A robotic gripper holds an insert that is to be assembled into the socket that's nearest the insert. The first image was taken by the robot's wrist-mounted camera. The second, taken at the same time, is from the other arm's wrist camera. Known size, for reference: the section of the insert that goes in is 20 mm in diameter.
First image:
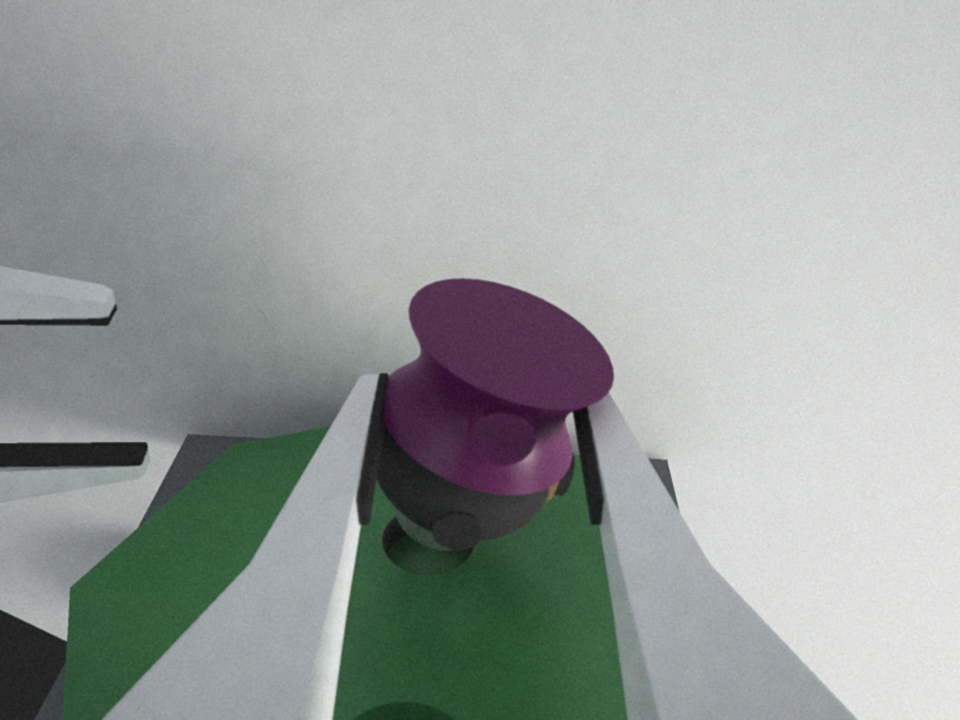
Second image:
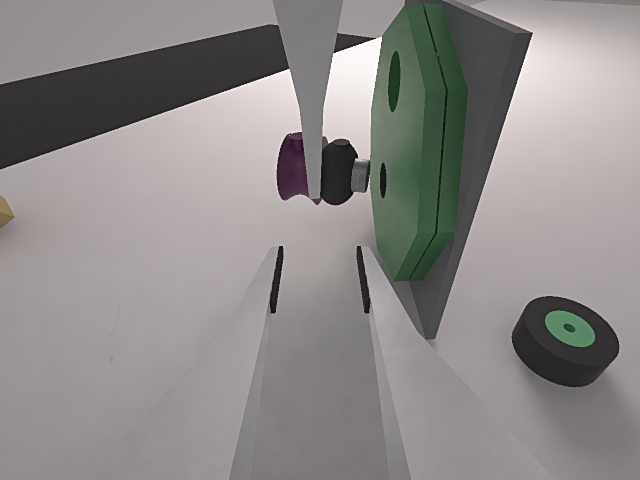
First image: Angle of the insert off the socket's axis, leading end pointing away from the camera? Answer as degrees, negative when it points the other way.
1
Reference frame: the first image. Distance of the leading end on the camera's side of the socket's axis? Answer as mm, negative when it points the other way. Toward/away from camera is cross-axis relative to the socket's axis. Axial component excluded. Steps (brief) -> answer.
The first image: leading end at (436, 517), socket at (428, 538)
The second image: leading end at (367, 176), socket at (382, 180)
Let g be the gap along the axis, d the offset away from the first image's camera, and s the offset to the right in the first image
s ≈ 1.8 mm
In the first image it looks 4.7 mm out along the axis: 0.69 g + 0.72 d = 4.7
In the second image it looks 8.9 mm out along the axis: 0.98 g + 0.08 d + 0.16 s = 8.9
Solving: g = 9.0 mm, d = -2.1 mm
Answer: 2.1
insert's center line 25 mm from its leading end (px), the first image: (471, 435)
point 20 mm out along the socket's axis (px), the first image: (428, 473)
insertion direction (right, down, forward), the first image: [-0.04, 0.83, 0.55]
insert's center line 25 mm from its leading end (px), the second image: (327, 171)
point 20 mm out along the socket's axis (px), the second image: (349, 181)
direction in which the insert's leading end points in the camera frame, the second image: [0.96, 0.15, -0.22]
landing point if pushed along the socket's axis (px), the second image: (382, 176)
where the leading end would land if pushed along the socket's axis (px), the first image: (436, 545)
